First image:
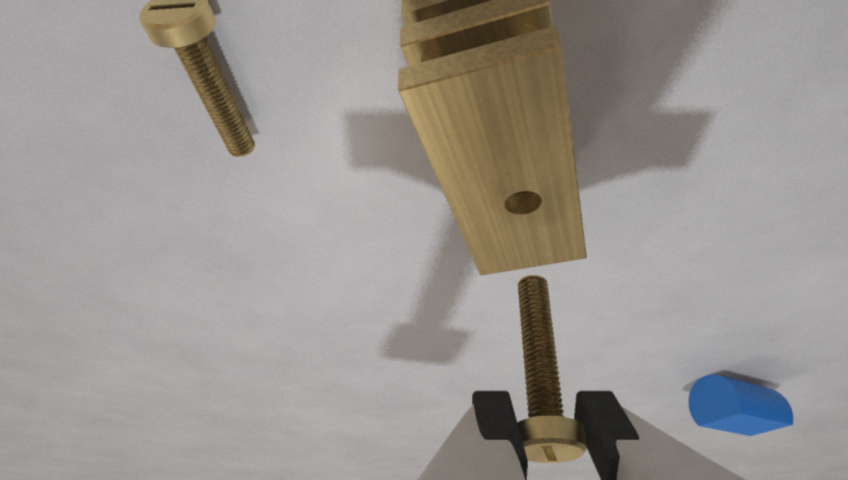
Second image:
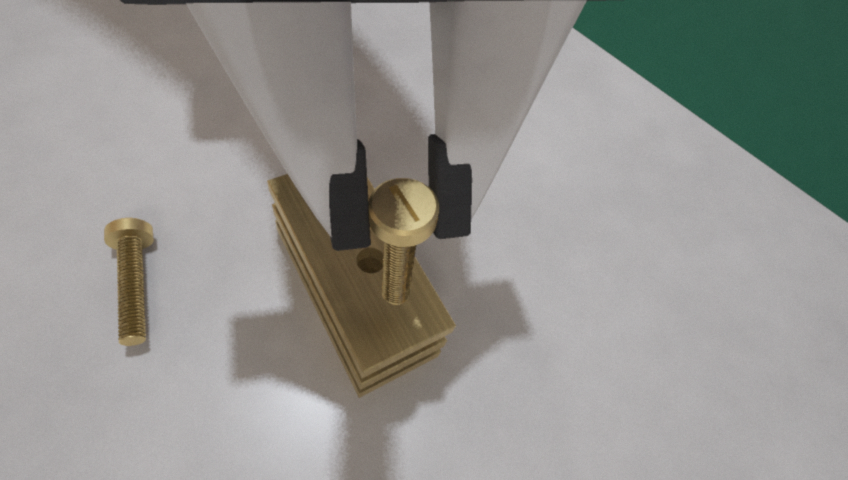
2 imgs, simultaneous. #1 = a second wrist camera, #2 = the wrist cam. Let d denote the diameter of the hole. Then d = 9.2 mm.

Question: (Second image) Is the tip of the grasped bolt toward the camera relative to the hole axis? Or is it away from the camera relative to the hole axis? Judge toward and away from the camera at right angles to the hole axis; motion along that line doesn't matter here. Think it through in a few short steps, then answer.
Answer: The second image: tip at (395,292), hole at (370,260)
The first image: tip at (532,282), hole at (523,203)
Let g be the gap along the axis, d the offset away from the second image's camera, and s the offset to the right in the second image
s ≈ 8.9 mm
In the second image it looks -8.3 mm out along the axis: 0.45 g + 0.89 d - 0.05 s = -8.3
In the first image it looks 20.9 mm out along the axis: 0.78 g - 0.53 d + 0.33 s = 20.9
Solving: g = 12.7 mm, d = -15.2 mm
Answer: Toward
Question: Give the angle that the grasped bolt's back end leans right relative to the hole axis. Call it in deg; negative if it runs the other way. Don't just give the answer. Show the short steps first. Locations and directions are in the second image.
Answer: Tip at (395,292)
30 mm back along its center line: (400,236)
If it were straight, that would be at (407,241)
The difference has a component of 7.7 px left
At about 4.29 px/mm, that's 7.7 / 4.29 = 1.8 mm
Its back end leans asin(1.8 / 30) = 3° that way, so its tip points right
Answer: -3
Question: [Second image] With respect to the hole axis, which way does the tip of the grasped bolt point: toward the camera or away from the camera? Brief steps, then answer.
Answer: Tip at (395,292)
30 mm back along its center line: (400,236)
If it were straight, that would be at (407,241)
The difference has a component of 4.3 px away from the camera
At about 3.72 px/mm, that's 4.3 / 3.72 = 1.2 mm
Its back end leans asin(1.2 / 30) = 2° that way, so its tip points toward the camera
Answer: Toward
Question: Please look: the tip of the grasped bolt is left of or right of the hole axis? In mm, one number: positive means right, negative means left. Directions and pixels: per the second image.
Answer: 8.9
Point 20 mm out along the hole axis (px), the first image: (532,271)
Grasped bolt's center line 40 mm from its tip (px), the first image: (548,438)
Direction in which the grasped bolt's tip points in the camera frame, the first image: [0.05, -0.78, 0.63]
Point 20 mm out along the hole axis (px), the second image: (374,228)
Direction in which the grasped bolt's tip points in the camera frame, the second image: [-0.09, 0.53, 0.85]
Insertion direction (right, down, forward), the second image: [-0.14, 0.48, 0.86]
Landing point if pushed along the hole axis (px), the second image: (391,309)
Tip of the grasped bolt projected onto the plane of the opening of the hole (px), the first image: (526,243)
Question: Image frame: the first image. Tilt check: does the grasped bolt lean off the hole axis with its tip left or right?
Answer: Right
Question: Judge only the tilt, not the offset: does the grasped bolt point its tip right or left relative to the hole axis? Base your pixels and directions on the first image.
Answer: Right
